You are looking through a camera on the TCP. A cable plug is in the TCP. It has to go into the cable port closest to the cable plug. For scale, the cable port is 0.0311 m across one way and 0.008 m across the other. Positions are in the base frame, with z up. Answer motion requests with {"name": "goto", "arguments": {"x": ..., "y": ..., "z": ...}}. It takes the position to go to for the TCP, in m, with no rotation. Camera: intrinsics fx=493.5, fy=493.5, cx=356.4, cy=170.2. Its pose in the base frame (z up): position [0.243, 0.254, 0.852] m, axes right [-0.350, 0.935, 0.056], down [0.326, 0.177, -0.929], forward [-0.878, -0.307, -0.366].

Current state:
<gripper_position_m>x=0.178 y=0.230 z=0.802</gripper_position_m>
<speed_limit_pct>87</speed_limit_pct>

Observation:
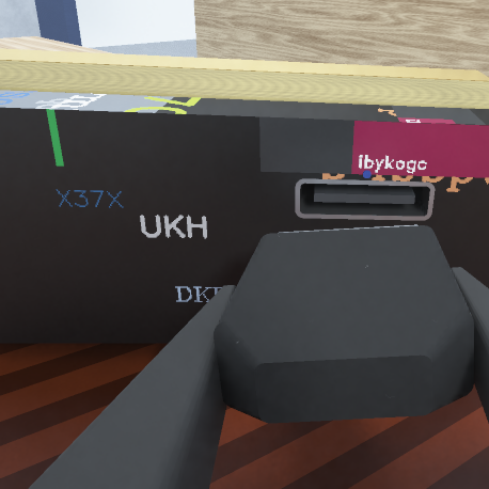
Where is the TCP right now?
x=0.178 y=0.230 z=0.802
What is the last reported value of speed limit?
87%
